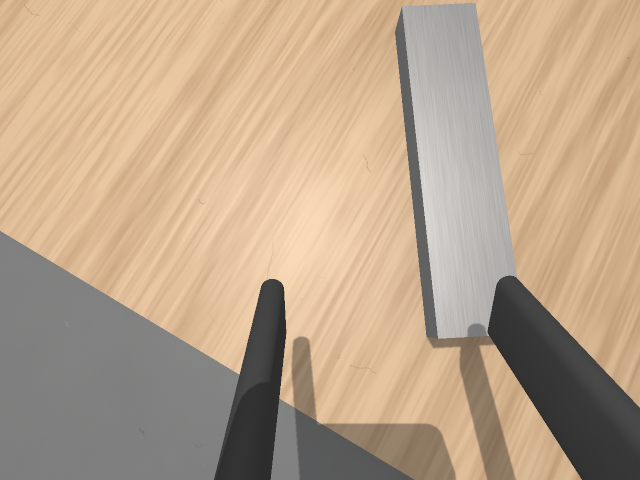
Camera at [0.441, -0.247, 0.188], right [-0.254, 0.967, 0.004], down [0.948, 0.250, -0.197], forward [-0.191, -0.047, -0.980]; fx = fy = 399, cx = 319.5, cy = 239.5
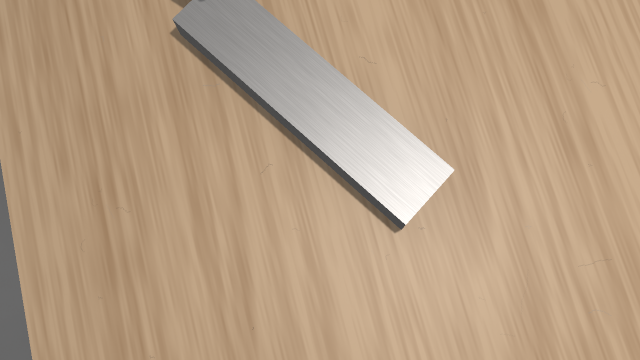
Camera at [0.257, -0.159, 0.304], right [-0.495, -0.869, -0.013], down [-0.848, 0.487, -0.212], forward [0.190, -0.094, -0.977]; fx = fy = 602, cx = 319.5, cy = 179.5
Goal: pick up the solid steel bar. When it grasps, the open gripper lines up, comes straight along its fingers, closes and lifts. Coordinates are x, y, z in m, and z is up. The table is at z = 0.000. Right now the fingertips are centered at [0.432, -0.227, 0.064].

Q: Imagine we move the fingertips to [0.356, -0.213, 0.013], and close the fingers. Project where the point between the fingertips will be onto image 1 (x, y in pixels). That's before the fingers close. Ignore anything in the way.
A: [433, 160]

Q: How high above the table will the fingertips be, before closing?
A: 0.013 m

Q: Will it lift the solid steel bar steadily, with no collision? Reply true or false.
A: true
